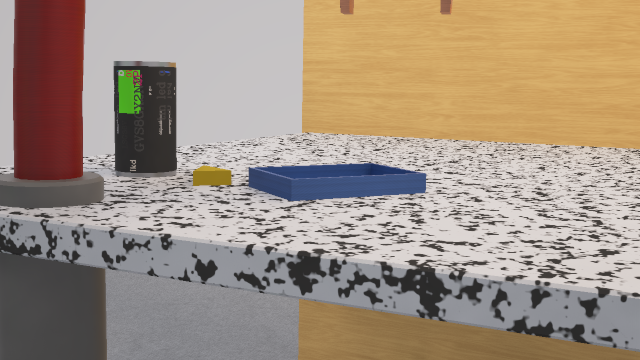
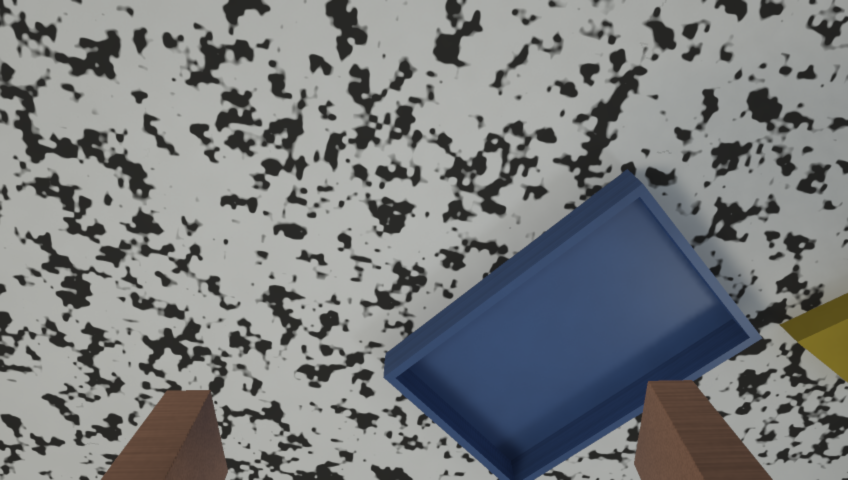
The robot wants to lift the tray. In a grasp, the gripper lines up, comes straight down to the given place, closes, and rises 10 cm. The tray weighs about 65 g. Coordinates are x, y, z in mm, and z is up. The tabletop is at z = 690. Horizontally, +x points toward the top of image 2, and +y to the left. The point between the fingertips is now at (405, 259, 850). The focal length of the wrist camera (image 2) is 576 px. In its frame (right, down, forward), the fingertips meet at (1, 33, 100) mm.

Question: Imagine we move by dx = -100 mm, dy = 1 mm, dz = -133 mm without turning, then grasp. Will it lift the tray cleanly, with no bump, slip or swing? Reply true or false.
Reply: false

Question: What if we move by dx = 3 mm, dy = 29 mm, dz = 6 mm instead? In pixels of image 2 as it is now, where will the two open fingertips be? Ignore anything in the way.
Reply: (24, 448) and (476, 439)

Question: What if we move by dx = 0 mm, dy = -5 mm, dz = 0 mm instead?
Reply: (251, 432) and (671, 424)

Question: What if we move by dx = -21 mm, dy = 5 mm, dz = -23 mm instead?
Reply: (242, 428) and (566, 422)

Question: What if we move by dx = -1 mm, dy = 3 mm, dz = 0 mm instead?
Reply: (201, 435) and (620, 427)

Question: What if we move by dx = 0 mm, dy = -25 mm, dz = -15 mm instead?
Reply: (369, 377) and (740, 370)
